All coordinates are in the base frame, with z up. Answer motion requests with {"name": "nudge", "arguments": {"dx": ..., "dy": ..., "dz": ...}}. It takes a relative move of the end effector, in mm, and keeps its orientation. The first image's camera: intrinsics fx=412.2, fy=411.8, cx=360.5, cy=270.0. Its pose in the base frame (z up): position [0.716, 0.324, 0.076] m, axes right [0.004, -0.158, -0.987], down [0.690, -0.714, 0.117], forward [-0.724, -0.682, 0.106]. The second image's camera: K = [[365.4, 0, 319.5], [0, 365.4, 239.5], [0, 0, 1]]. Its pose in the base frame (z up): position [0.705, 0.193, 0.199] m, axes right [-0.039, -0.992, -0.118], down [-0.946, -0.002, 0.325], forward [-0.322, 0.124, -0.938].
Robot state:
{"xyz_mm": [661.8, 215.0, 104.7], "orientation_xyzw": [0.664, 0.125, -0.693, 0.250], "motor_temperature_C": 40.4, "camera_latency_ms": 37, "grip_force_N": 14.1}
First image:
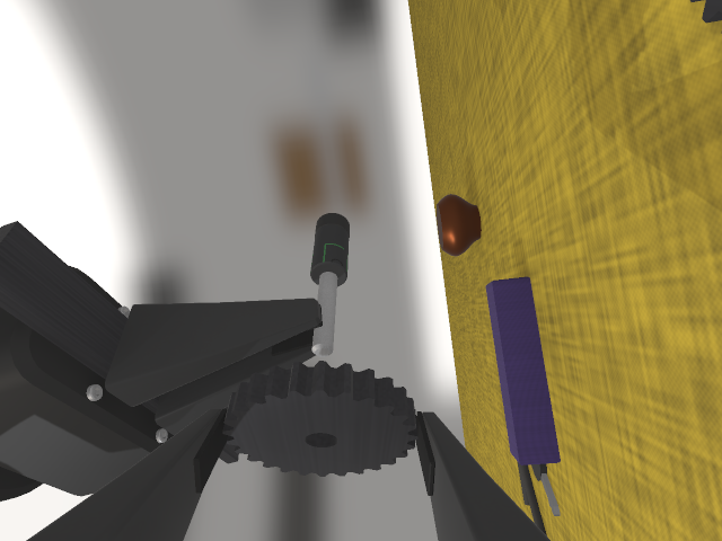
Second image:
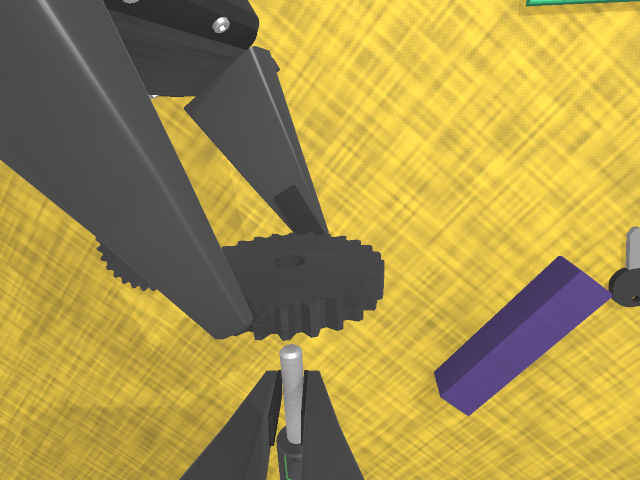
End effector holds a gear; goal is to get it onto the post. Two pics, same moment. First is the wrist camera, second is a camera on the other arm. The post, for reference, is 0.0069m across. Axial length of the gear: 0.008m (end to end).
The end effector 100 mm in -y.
{"name": "nudge", "arguments": {"dx": 0.0, "dy": -100.0, "dz": 0.0}}
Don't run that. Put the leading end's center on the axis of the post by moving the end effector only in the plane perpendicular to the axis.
{"name": "nudge", "arguments": {"dx": 0.0, "dy": 1.3, "dz": 1.5}}
